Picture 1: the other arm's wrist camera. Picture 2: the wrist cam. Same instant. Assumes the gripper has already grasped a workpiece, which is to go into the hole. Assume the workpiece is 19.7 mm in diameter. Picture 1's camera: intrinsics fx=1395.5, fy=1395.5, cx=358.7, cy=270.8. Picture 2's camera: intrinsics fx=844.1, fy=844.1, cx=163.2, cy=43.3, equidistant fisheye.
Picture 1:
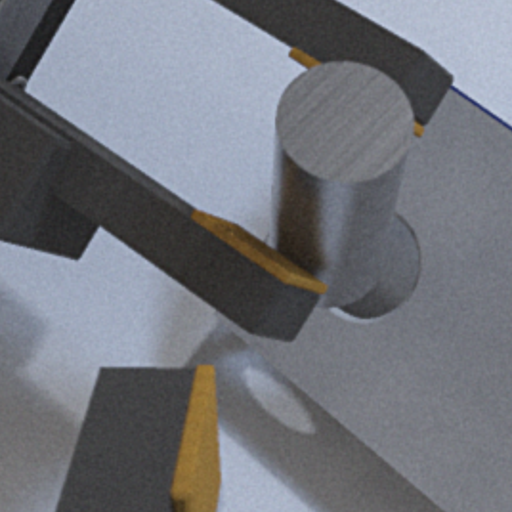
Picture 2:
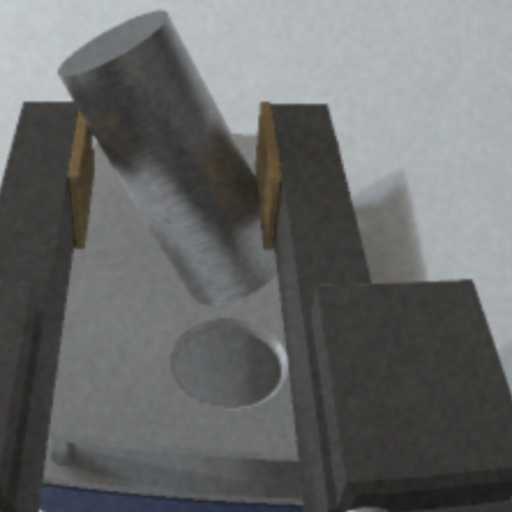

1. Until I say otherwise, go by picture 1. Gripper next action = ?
Tilt the workpiece's back end 25° down in the image and 21° away from the camera, pivoting on its tip. Move the workpiece 0.6 mm up in the image and 2.6 mm away from the camera. Then guide it straight in.
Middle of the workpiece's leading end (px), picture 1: [325, 255]
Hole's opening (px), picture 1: [365, 263]
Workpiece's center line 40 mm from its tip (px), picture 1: [342, 141]
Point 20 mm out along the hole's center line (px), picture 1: [321, 250]
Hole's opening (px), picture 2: [229, 361]
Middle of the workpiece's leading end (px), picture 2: [239, 267]
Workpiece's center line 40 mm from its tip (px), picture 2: [129, 74]
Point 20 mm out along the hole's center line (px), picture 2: [239, 292]
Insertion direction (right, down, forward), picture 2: [-0.03, 0.86, 0.50]
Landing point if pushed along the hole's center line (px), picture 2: [227, 351]
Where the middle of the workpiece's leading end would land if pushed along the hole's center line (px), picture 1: [376, 270]
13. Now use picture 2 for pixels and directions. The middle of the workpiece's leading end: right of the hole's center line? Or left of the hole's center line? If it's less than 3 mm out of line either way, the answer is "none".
none
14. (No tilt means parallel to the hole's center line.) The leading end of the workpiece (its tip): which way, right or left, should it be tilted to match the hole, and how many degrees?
Left, 31°
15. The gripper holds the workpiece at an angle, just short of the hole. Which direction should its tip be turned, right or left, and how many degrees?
Left, 31 degrees
